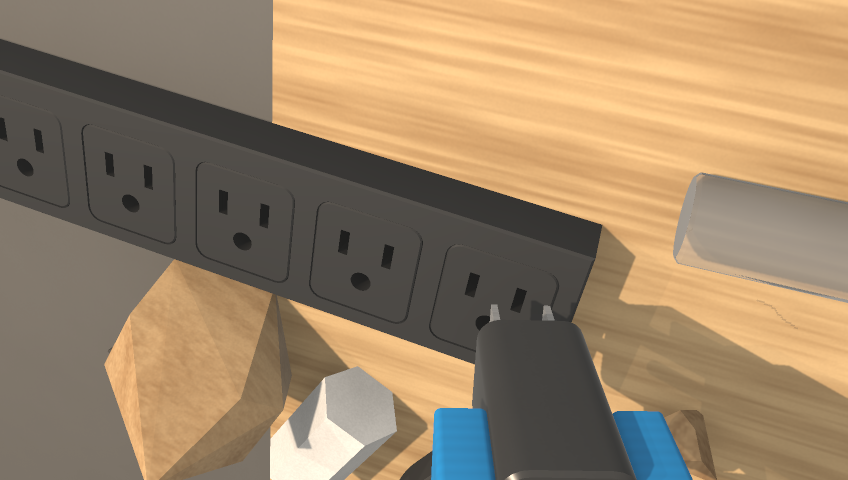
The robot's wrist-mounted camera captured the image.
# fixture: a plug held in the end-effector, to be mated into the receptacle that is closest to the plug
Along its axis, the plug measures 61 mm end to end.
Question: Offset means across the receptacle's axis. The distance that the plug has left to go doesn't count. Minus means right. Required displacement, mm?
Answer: 8.5 mm
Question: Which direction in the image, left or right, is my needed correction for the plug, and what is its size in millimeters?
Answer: Left, 8.5 mm
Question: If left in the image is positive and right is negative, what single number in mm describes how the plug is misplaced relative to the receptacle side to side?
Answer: -8.5 mm
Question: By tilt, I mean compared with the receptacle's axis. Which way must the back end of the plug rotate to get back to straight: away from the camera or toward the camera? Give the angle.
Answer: Away from the camera, 8.2°
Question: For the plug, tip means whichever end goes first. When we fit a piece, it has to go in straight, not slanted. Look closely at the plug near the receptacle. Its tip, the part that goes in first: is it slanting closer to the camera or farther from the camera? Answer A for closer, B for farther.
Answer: B
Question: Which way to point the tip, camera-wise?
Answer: Toward the camera.
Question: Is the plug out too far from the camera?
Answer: No
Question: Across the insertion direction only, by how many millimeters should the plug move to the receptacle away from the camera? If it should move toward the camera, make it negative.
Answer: +4.9 mm
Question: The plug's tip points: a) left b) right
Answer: a
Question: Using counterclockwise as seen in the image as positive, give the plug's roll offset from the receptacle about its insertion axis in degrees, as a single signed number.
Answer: 9.4
